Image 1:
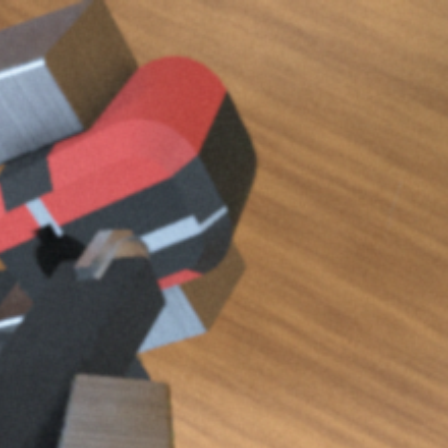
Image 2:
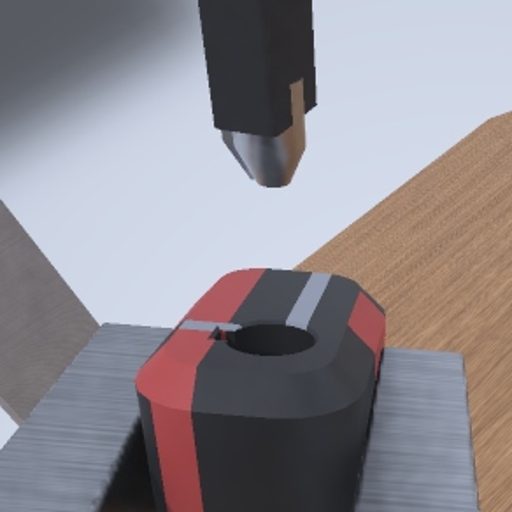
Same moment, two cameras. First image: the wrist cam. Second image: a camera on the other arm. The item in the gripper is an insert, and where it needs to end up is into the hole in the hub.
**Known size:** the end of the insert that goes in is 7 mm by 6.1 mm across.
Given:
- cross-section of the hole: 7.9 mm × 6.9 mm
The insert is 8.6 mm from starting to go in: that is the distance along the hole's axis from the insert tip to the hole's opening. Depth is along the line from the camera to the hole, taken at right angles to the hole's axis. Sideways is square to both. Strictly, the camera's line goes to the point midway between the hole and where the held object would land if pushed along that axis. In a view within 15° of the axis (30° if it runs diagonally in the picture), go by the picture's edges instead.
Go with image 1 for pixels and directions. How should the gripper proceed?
Swing the insert's tail end 5 degrees to the right and 7 degrees nearer to the camera, pivoting on its tip. Roll it 11 degrees anticlockwise, as seen from its tail end. Shift the insert 5.5 mm to the left and 13.1 mm further from the camera. Then slide it straight in.

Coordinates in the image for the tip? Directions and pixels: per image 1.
[135, 248]

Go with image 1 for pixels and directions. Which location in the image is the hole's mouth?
[65, 263]

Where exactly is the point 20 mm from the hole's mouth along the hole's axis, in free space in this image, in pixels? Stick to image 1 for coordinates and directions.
[1, 381]

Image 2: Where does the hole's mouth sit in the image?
[271, 337]

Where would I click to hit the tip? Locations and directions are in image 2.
[273, 181]

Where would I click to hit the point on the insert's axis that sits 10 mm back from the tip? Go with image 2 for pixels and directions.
[262, 53]

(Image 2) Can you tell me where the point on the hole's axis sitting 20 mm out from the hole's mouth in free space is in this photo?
[254, 49]

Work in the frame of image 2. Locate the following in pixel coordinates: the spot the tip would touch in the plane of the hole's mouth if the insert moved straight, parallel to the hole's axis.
[278, 278]

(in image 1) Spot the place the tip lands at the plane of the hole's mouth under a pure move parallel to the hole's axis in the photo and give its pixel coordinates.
[158, 200]
